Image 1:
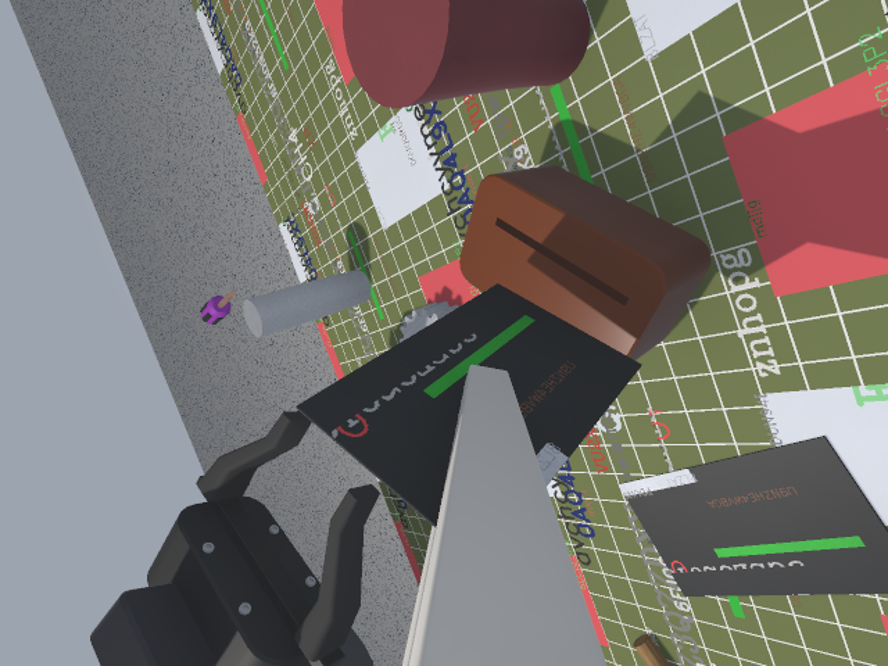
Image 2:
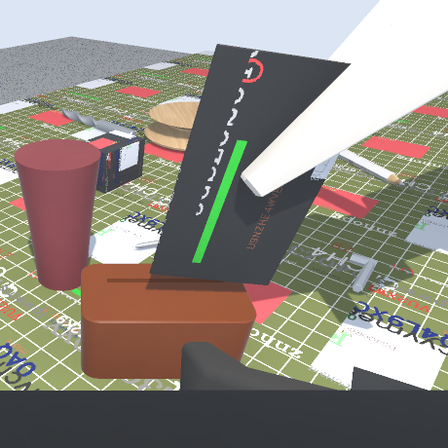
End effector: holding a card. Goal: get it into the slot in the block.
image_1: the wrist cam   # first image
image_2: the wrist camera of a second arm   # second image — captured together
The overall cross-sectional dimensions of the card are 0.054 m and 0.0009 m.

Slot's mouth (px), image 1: x=556, y=258
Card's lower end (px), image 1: x=565, y=322
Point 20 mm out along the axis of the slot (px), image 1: x=520, y=271
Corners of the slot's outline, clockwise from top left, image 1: x=497, y=217, x=629, y=298, x=625, y=306, x=495, y=224
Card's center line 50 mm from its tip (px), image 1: x=477, y=396
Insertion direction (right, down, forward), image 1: [0.71, -0.30, 0.64]
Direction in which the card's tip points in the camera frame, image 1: [0.62, -0.40, 0.68]
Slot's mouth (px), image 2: x=165, y=280
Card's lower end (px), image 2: x=209, y=279
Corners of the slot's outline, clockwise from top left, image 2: x=106, y=278, x=223, y=278, x=225, y=282, x=107, y=282
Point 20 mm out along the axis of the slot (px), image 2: x=171, y=244
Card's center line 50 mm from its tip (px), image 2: x=254, y=170
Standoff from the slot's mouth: 0.0097 m
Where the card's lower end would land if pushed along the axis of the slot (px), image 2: x=205, y=296
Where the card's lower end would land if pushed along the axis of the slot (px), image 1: x=581, y=313

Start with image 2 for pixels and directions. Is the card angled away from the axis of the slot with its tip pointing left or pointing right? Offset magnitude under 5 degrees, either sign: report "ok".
Left

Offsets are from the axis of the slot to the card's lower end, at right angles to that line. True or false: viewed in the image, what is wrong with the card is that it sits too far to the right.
True

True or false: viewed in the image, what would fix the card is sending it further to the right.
False

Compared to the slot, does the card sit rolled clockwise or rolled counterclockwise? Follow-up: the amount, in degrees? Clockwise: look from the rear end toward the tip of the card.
Counterclockwise, 1 degree

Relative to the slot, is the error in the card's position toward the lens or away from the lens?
Toward the lens
